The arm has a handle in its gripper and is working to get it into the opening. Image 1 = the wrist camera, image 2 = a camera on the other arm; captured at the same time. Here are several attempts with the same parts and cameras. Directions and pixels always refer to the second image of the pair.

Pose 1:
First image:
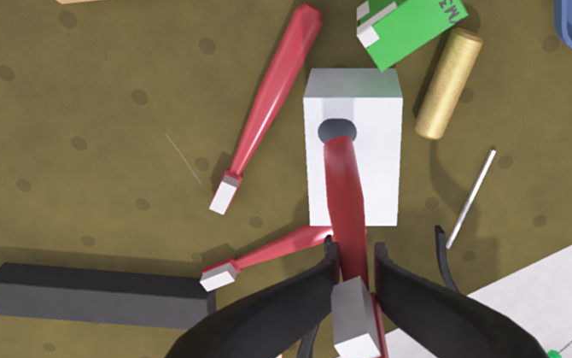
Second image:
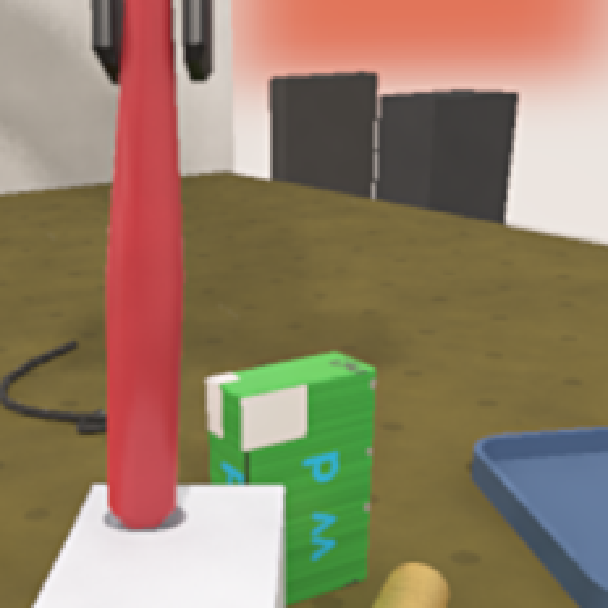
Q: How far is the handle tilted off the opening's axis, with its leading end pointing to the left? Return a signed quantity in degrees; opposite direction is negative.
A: 5
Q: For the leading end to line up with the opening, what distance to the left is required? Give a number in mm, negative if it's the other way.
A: -0.8
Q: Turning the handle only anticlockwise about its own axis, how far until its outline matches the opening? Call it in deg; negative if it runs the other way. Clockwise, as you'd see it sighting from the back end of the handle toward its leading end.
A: -22
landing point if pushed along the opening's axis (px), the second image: (142, 526)

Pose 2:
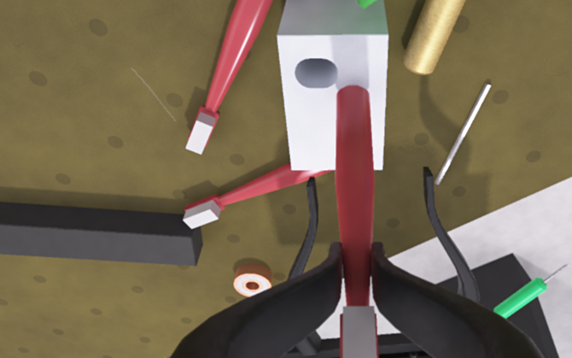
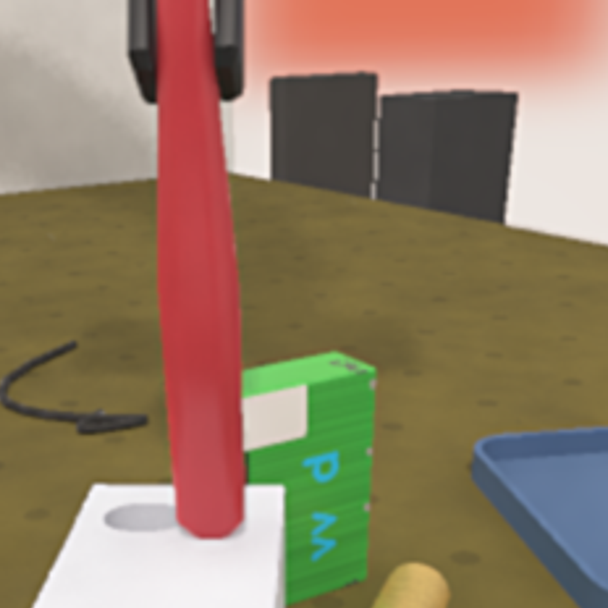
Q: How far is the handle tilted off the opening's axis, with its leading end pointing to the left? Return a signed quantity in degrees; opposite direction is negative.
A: -1
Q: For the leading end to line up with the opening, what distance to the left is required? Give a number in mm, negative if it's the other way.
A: 14.3
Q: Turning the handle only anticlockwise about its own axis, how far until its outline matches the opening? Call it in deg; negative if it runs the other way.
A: 0
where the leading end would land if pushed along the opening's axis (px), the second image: (211, 533)

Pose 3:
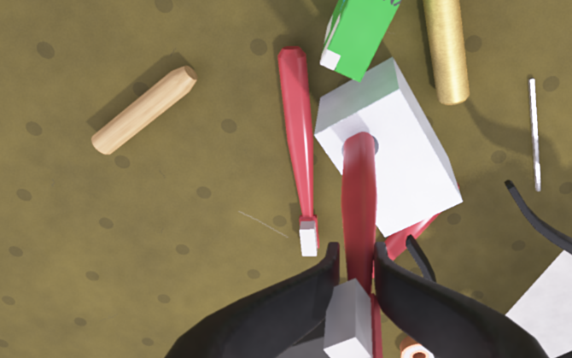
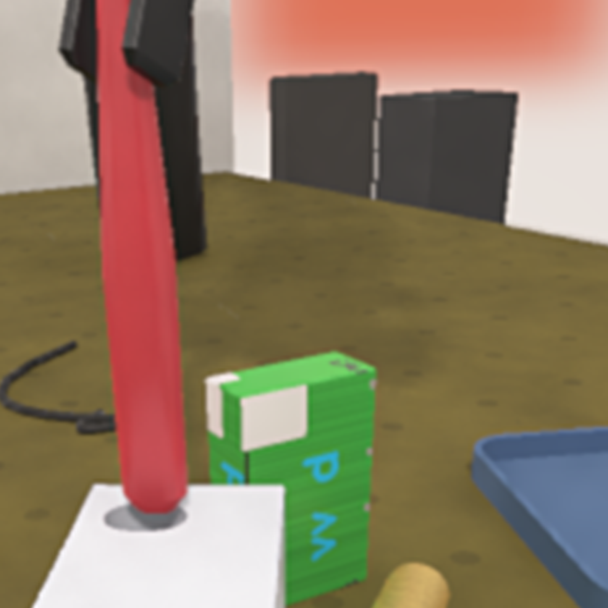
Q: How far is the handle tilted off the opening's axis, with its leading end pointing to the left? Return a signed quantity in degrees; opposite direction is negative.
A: 0
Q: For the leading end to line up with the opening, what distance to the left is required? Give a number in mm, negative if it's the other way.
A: 2.7
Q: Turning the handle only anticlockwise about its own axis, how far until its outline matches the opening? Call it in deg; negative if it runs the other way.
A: 2
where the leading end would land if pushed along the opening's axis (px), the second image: (156, 508)

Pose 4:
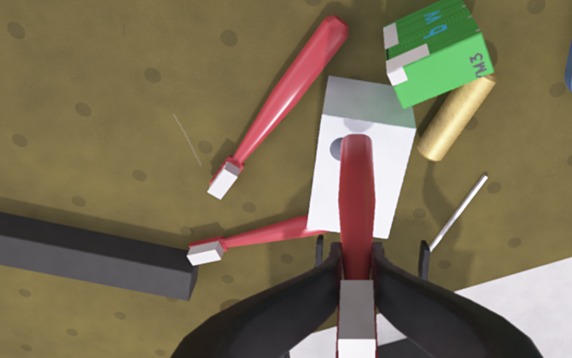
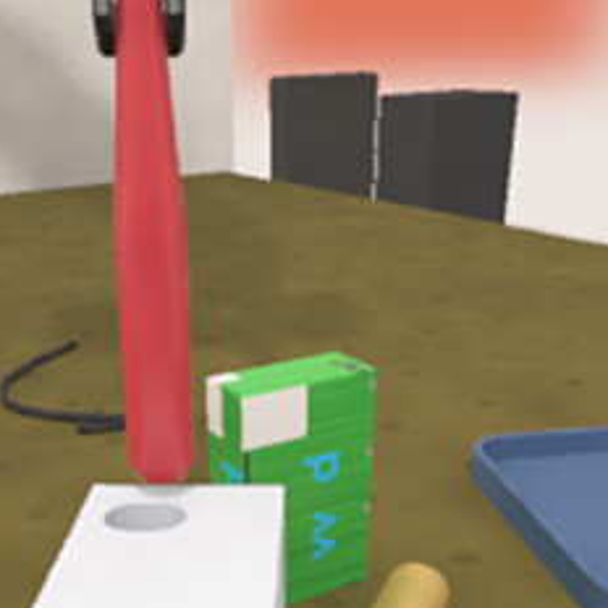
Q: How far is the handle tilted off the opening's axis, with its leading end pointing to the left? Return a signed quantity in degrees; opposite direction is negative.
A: 1
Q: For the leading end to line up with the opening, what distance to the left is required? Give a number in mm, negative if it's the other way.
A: 4.5
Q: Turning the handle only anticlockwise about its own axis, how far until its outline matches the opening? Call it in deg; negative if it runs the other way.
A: -9
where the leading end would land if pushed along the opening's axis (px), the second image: (163, 499)

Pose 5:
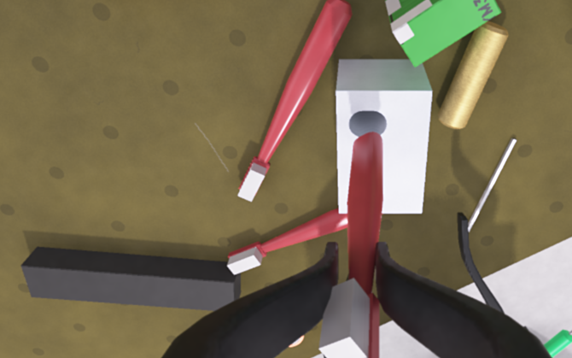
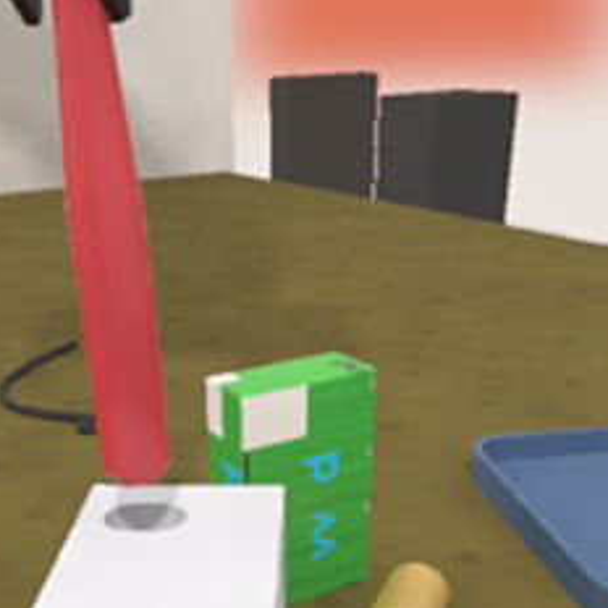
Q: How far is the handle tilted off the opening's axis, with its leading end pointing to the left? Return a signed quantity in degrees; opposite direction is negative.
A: -2
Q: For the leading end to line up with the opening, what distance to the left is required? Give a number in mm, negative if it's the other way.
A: -0.7
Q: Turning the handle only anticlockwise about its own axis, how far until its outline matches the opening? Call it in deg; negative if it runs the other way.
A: -30
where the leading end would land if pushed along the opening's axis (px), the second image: (142, 523)

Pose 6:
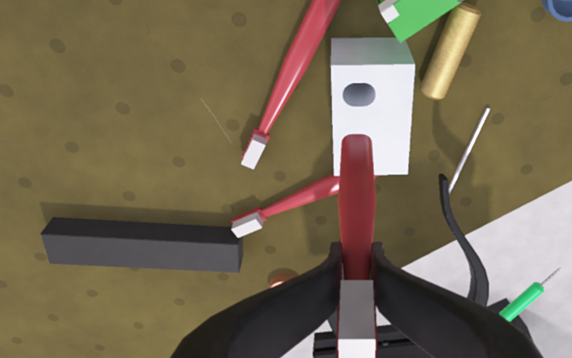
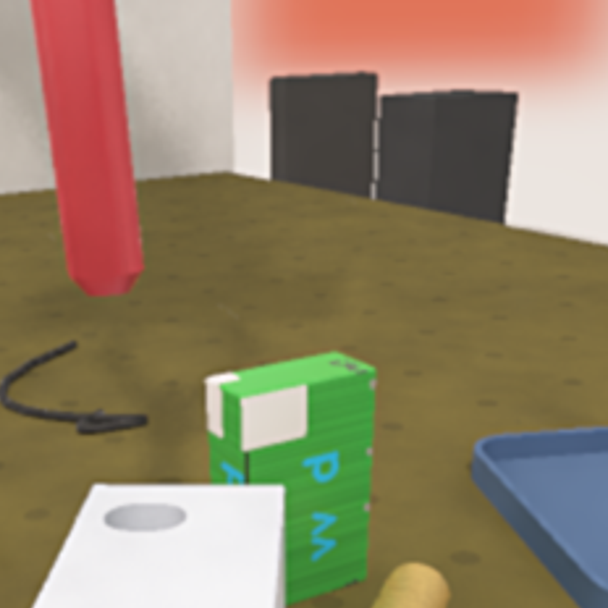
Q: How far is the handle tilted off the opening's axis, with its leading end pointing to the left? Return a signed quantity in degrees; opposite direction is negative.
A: -2
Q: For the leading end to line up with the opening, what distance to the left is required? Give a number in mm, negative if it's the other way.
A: -3.6
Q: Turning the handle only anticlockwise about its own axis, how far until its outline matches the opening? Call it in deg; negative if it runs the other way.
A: 0
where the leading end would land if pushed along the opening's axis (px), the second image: (129, 520)
